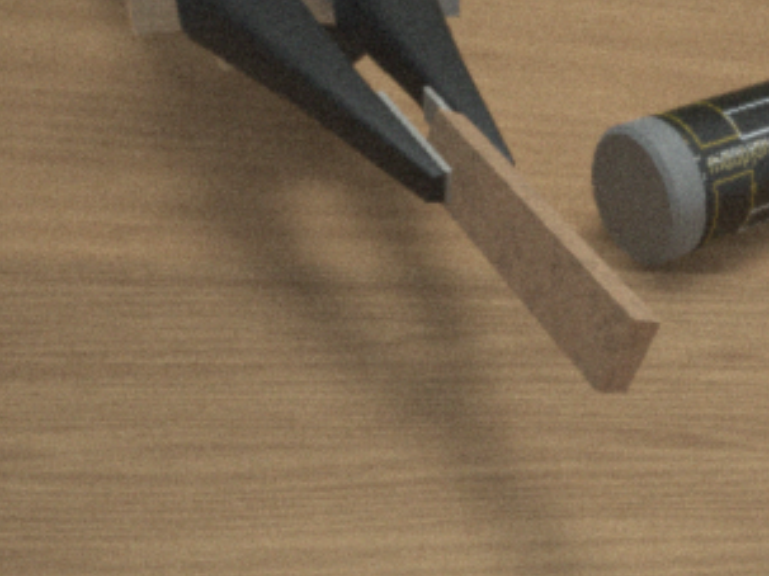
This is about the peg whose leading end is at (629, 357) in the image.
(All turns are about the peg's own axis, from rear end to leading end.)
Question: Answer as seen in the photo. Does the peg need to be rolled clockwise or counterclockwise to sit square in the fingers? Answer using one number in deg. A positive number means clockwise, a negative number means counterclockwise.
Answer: -20

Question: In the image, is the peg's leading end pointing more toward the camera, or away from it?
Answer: toward

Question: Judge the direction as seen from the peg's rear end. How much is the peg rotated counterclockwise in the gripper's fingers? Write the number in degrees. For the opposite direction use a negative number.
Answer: 20

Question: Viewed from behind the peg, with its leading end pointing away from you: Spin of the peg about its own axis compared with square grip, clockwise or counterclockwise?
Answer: counterclockwise

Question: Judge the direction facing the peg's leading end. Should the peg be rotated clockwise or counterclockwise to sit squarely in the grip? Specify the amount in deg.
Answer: 20° counterclockwise
